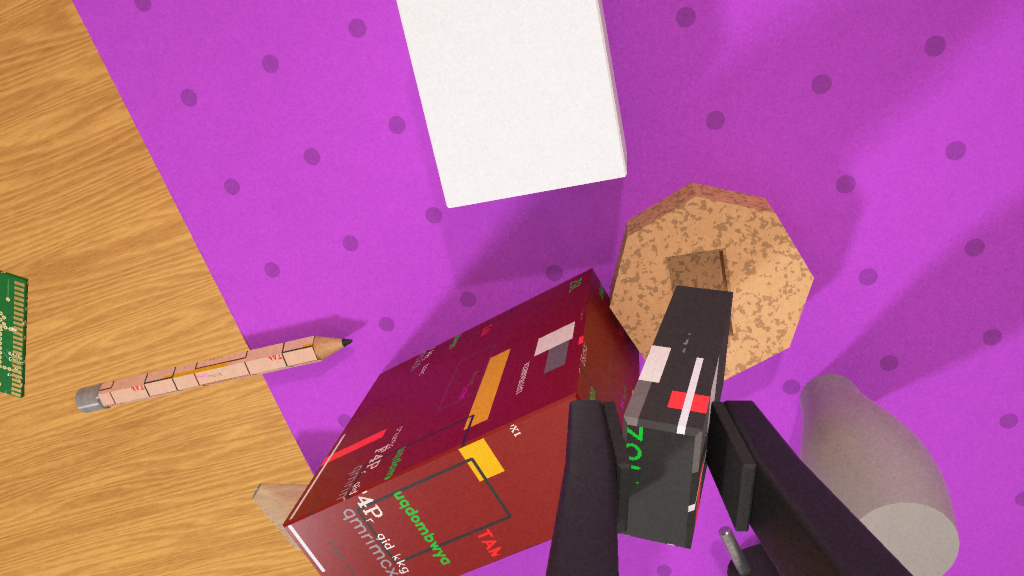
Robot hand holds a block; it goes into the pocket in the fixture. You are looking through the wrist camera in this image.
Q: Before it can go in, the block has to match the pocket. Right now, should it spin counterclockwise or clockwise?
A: counterclockwise
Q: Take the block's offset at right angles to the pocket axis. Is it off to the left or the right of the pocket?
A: left
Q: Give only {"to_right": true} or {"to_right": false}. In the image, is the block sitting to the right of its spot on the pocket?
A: {"to_right": false}
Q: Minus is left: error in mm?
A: -2 mm
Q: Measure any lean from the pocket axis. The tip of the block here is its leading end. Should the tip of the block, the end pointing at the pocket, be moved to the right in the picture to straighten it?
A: No
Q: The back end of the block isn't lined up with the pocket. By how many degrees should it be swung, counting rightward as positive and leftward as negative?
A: +11°
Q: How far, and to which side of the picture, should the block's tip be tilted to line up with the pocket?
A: 11° to the left
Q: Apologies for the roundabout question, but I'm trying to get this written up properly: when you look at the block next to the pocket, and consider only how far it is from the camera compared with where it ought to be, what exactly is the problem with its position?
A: It's too close to the camera
